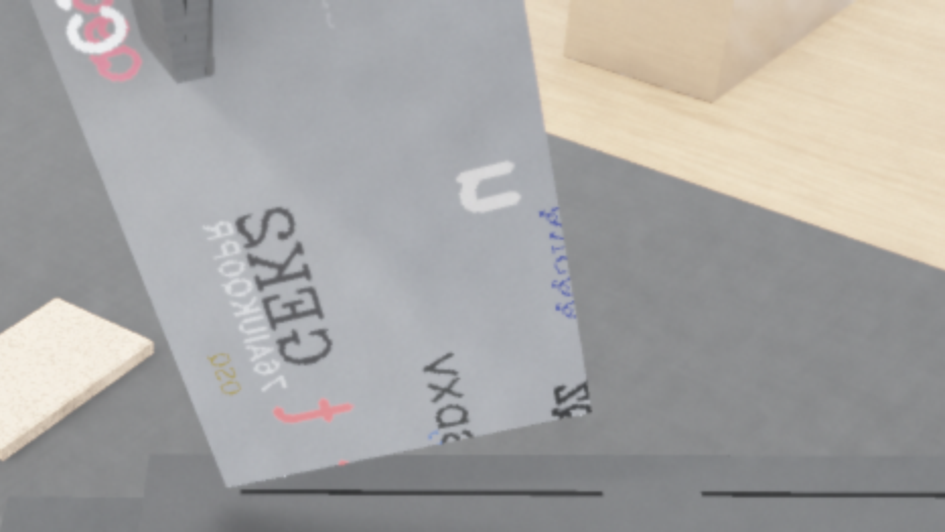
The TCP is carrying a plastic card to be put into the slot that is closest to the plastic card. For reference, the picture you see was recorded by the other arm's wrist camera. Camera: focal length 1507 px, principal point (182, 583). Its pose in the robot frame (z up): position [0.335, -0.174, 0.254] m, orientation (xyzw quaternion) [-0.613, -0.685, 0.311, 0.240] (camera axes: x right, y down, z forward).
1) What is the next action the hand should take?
Swing the plastic card's top 14° to the right and 4° away from the viewer, pivoting on its tip. Shift the plastic card 3 mm to the right and 1 mm away from the viewer. Then slide it straight in.
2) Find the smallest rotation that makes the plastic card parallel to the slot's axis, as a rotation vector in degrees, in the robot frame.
[-14, -4, 0]
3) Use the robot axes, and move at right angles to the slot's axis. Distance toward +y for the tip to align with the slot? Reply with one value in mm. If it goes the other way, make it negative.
3
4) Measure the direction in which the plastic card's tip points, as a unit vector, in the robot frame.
[-0.07, 0.25, -0.97]
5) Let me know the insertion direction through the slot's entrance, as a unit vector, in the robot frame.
[0.00, 0.00, -1.00]
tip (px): (403, 450)
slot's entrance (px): (419, 492)
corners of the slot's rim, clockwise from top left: (247, 489), (595, 490), (596, 496), (247, 494)
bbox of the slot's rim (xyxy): [247, 489, 596, 496]
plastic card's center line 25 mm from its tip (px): (365, 316)
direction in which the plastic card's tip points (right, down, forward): [0.31, 0.66, 0.68]
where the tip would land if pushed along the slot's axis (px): (400, 498)
